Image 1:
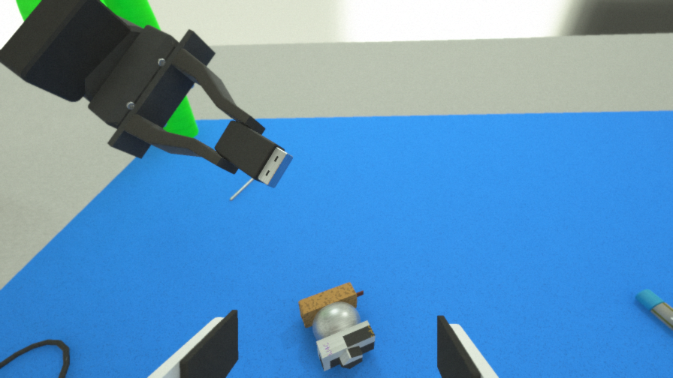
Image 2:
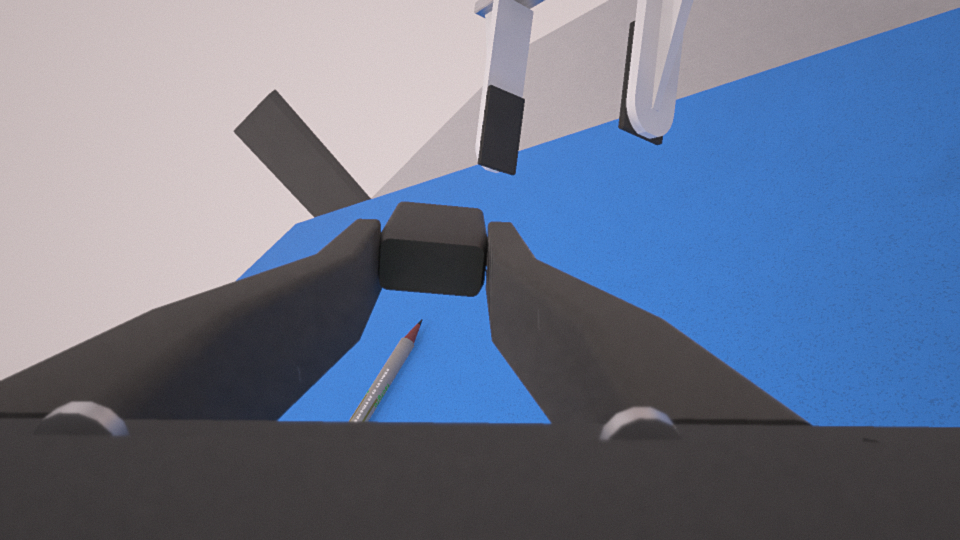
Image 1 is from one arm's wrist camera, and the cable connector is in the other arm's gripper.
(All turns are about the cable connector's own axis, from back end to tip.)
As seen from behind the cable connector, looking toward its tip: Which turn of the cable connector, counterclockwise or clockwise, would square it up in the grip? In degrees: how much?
4° counterclockwise
